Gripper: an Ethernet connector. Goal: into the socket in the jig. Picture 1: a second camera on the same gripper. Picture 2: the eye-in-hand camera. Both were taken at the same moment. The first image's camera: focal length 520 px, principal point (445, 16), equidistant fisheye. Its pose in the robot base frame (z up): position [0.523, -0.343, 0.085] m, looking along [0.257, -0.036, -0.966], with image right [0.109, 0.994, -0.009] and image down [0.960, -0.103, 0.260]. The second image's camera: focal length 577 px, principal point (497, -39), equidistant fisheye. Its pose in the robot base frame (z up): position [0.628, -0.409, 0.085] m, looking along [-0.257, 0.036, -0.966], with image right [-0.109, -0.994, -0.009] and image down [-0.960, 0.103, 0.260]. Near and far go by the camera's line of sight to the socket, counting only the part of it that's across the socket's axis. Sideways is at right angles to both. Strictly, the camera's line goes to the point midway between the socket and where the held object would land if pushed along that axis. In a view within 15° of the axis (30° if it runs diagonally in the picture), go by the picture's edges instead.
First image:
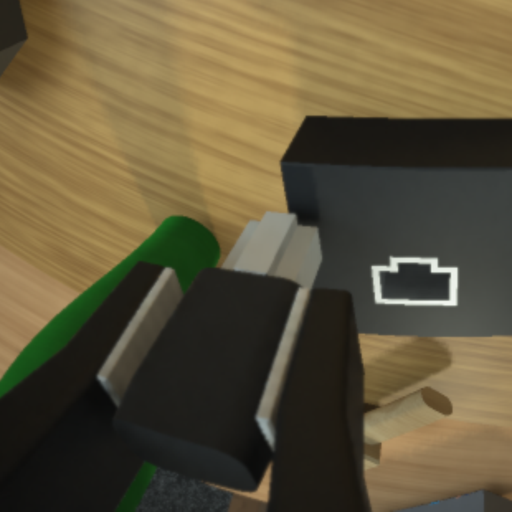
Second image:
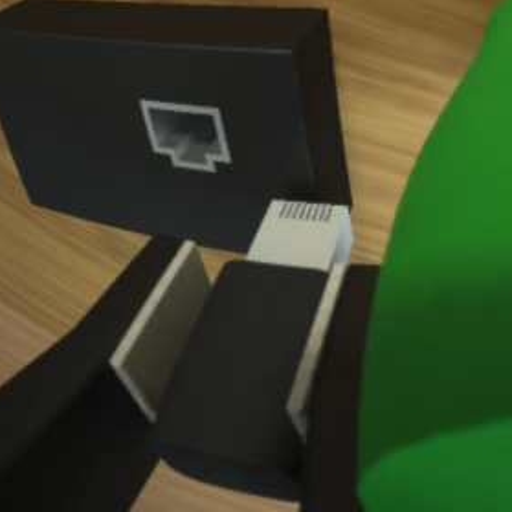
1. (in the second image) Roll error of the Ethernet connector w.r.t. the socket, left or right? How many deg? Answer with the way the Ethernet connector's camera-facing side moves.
0°

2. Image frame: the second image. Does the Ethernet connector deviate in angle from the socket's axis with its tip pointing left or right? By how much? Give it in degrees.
2° left

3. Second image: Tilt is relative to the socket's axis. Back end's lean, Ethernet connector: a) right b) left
a

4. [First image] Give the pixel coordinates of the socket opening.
(415, 286)

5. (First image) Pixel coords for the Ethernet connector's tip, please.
(286, 238)

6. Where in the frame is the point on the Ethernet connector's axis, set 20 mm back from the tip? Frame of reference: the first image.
(245, 323)

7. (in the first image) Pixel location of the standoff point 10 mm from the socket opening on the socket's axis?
(411, 327)

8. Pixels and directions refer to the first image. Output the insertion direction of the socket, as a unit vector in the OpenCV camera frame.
[0.01, -0.26, 0.97]

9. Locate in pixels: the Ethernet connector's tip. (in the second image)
(313, 218)

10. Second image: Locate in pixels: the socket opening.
(184, 131)

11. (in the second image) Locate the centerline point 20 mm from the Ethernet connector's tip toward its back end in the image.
(277, 319)

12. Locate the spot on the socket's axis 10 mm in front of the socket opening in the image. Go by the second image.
(153, 166)

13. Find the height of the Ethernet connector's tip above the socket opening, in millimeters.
3

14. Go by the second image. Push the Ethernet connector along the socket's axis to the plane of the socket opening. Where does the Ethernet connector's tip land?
(318, 207)

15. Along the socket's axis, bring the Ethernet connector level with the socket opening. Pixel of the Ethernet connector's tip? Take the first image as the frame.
(290, 228)
